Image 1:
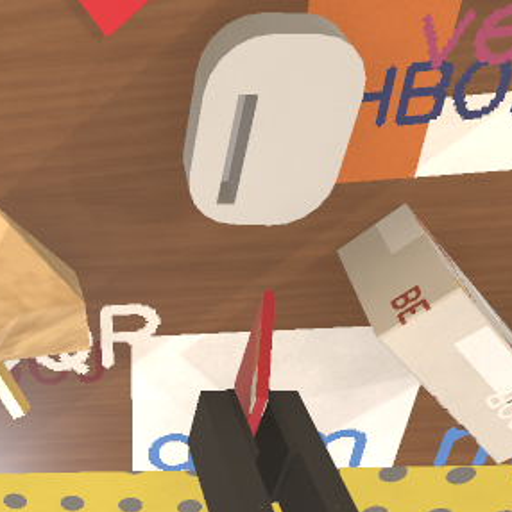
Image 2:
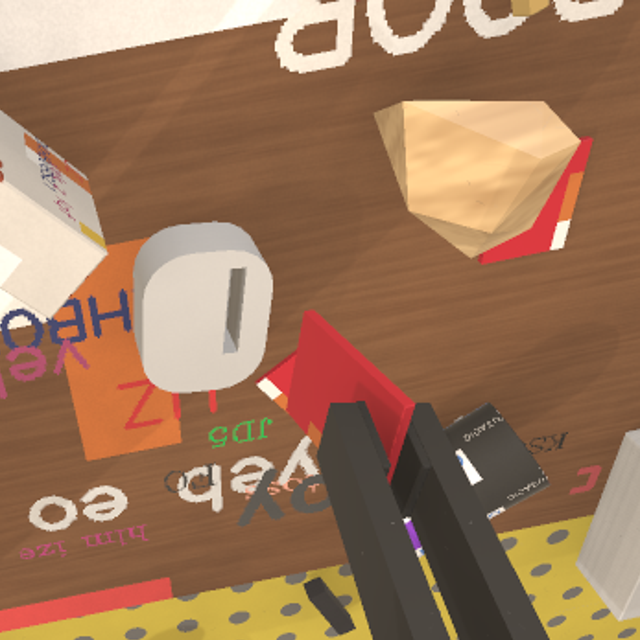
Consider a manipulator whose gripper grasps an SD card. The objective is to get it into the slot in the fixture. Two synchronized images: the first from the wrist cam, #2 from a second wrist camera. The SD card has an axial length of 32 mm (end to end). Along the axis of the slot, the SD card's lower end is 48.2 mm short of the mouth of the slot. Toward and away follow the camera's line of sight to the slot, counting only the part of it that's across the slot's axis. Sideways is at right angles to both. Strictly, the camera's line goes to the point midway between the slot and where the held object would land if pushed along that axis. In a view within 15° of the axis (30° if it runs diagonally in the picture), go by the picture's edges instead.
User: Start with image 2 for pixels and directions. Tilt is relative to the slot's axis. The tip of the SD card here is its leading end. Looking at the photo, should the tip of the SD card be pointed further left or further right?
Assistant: It should be pointed further right.
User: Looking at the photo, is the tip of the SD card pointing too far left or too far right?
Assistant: It's pointing too far left.
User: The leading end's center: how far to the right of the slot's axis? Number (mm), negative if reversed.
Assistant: 7.8
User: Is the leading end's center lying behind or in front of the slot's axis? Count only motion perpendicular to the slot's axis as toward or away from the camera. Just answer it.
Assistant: In front
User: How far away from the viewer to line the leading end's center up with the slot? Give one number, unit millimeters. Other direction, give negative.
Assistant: 16.8
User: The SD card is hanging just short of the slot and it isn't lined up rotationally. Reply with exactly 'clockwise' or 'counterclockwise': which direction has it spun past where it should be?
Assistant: clockwise
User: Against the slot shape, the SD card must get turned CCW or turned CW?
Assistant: CCW
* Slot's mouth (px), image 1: [236, 152]
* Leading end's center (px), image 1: [253, 339]
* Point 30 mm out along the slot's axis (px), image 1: [256, 213]
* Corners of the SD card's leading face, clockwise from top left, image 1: [264, 289], [275, 291], [244, 383], [234, 381]
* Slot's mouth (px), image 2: [234, 312]
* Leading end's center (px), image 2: [298, 361]
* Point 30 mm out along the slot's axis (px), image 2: [266, 380]
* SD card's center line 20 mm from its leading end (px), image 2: [354, 420]
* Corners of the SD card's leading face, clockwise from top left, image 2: [303, 310], [313, 308], [294, 408], [285, 410]
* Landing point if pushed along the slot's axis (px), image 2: [237, 249]
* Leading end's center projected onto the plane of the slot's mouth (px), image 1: [224, 224]
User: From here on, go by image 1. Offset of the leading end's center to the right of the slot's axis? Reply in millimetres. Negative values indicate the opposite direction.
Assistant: -7.1
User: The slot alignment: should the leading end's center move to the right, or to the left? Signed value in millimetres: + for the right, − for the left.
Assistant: 7.1
